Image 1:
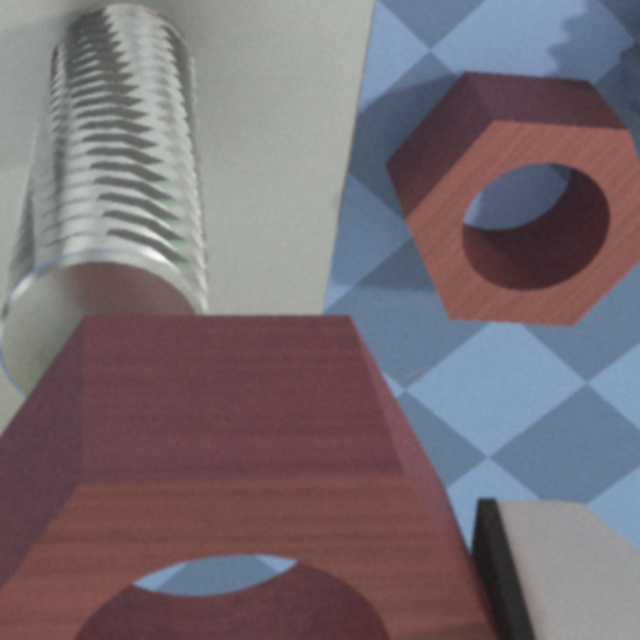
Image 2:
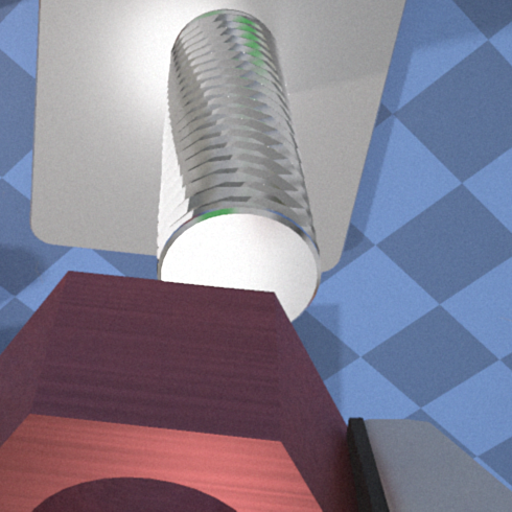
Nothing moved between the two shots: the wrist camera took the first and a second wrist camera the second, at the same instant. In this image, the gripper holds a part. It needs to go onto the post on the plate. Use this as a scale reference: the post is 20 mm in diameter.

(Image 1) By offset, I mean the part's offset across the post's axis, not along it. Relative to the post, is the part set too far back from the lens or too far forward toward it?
Too far forward toward the lens, 1.0 mm.
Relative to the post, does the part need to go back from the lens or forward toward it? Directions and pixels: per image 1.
Back from the lens, 1.0 mm.
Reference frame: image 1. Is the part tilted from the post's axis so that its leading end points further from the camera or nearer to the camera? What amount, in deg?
2° further
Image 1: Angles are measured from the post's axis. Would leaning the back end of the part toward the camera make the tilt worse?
Yes
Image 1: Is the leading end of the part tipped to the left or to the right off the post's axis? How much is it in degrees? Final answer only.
3° left
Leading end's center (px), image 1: [205, 492]
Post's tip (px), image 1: [103, 346]
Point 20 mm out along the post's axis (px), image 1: [91, 508]
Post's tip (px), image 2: [238, 278]
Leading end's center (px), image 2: [159, 404]
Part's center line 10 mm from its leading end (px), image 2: [150, 490]
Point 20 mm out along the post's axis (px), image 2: [247, 406]
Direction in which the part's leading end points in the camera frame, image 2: [0.09, -0.51, 0.86]
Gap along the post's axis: 19.5 mm
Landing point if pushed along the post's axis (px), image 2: [165, 281]
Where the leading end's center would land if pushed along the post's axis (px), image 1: [198, 336]
